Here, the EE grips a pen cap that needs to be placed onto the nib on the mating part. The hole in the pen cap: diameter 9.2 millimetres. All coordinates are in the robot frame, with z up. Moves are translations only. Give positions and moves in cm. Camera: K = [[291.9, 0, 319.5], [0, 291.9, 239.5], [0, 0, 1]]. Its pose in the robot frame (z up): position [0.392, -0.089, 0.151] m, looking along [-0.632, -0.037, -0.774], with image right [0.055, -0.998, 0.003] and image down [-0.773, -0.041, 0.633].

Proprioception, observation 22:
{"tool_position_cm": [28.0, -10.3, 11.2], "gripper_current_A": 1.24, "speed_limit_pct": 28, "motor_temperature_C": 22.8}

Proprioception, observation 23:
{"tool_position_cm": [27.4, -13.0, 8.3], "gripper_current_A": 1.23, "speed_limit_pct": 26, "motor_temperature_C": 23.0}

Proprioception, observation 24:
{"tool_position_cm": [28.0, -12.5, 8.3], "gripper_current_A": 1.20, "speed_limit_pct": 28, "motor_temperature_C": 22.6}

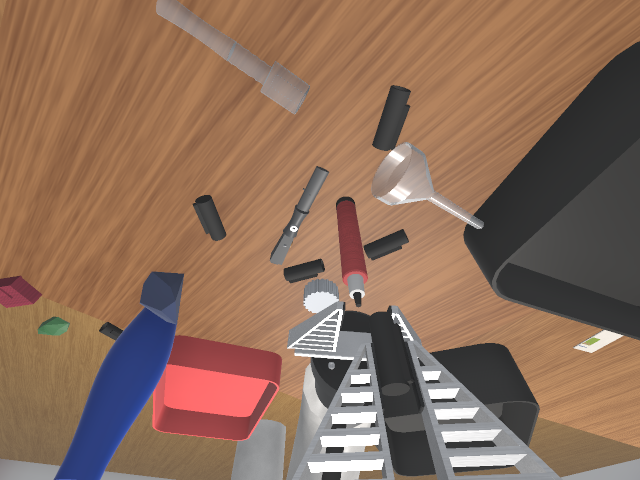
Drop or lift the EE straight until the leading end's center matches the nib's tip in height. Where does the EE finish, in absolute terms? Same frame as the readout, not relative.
[28.0, -12.5, 7.8]
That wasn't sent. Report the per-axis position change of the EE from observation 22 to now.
[0.0, -2.2, -2.9]
